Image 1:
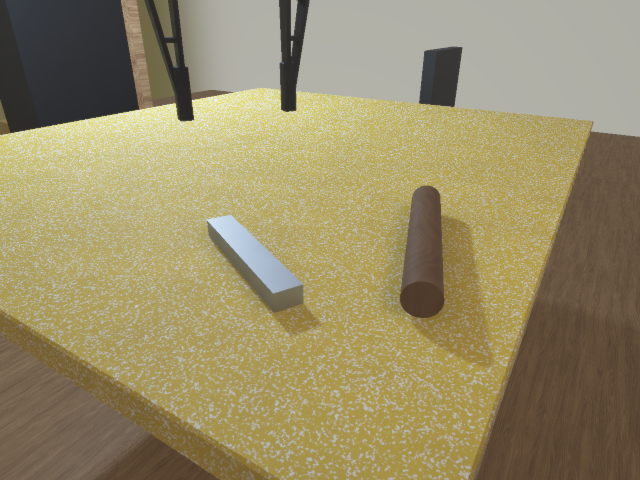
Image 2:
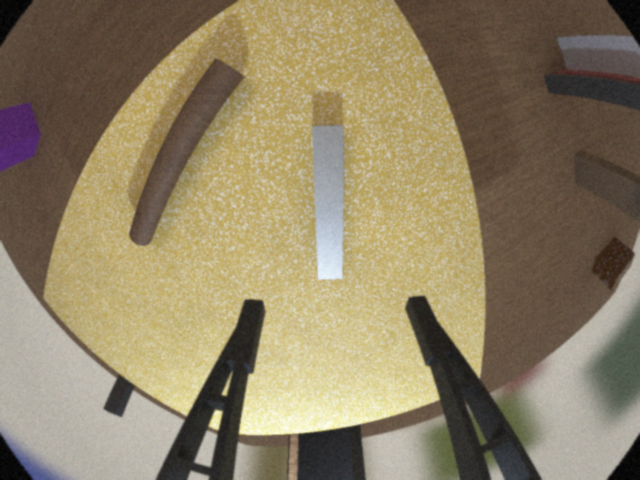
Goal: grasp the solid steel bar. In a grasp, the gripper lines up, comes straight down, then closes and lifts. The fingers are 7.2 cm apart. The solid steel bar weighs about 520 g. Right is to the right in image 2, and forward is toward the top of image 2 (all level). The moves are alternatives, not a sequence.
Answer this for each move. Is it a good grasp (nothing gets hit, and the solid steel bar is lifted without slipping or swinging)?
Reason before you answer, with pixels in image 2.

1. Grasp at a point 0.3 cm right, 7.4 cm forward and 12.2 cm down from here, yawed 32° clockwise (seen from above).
Open fingertips: (295, 108) and (366, 153)
Their height above the table: 0.8 cm
Way in: clear.
The fingers overlap it by 0.9 cm from their tips.
They meet a corner or a slope.
That's too steep for friction to hold.
Answer: No.

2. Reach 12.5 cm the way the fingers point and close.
Open fingertips: (289, 209) and (364, 209)
Their height above the table: 0.5 cm
Way in: clear.
The fingers overlap it by 1.2 cm from their tips.
Width at the pads: 2.4 cm
Once gripped, the pads press on it head-on.
Weight: about 520 g
Center of mass: (328, 208), 0.2 cm horizontally from the middle of where it's gripped
The pads can hold that.
Answer: Yes.
